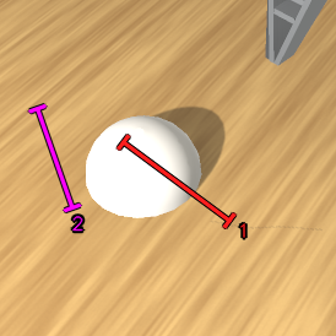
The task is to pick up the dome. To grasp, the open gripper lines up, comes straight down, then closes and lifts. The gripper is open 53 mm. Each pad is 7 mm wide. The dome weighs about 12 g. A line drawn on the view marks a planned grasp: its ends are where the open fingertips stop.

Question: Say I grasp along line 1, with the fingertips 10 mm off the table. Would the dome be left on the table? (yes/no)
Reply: yes
